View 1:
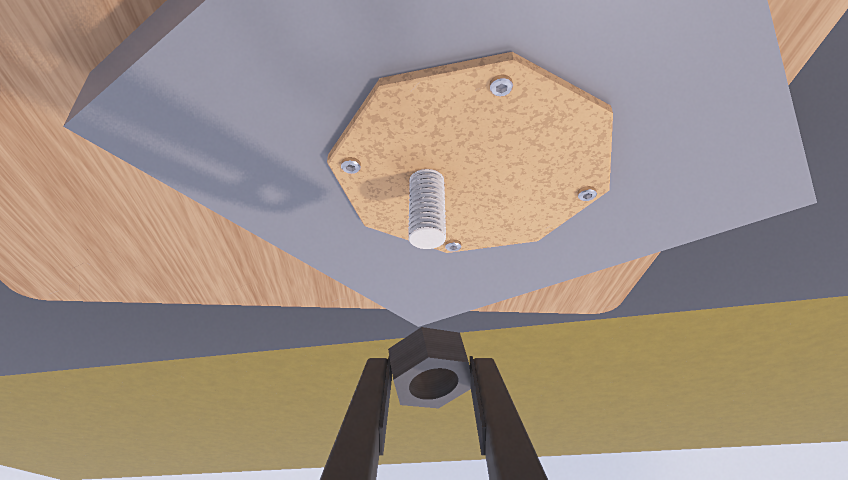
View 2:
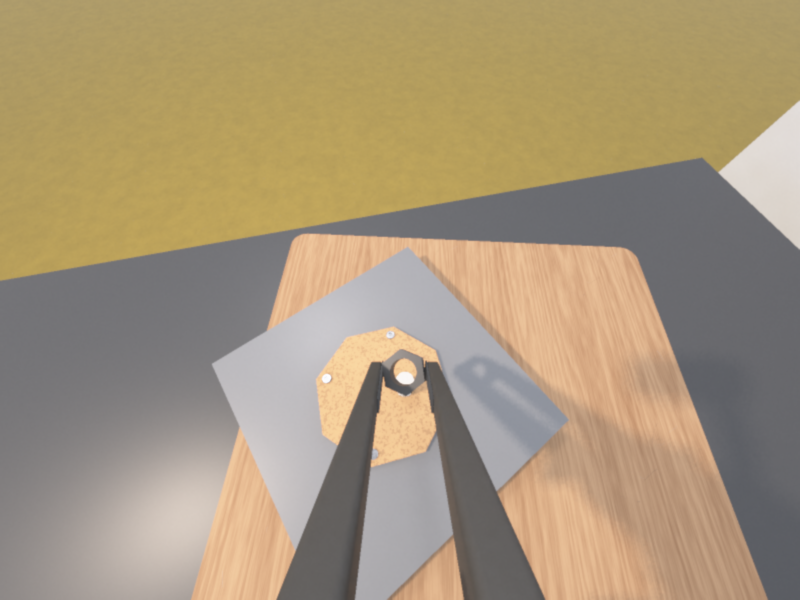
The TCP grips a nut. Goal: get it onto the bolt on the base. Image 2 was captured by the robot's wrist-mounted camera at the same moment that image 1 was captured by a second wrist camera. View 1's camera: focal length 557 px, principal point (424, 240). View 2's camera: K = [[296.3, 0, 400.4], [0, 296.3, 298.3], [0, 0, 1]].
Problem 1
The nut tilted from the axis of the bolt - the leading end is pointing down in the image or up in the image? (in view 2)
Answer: up

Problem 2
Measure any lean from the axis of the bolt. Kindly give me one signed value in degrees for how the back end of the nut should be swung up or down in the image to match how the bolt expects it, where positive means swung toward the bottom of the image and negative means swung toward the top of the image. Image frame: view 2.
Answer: -17°

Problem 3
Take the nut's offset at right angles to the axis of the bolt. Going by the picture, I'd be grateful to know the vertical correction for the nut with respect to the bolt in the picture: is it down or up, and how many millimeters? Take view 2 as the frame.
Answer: Up, 3.4 mm

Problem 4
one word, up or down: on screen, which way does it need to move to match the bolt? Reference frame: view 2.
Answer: up

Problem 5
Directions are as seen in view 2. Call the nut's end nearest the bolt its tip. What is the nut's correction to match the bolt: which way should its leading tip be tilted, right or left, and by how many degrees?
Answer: Left, 10 degrees

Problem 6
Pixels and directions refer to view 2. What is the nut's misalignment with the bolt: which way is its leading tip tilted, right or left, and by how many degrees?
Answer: Right, 10 degrees
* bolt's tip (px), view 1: (427, 239)
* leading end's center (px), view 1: (426, 352)
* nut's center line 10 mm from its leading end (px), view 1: (433, 383)
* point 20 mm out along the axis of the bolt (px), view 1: (427, 296)
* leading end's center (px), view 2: (406, 371)
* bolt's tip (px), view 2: (404, 380)
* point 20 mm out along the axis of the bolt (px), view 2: (405, 373)
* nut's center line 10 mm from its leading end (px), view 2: (403, 372)
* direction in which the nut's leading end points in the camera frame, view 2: [0.18, 0.18, 0.97]
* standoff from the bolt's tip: 38.6 mm
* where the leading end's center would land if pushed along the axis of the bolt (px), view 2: (405, 386)
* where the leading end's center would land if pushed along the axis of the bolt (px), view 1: (426, 233)
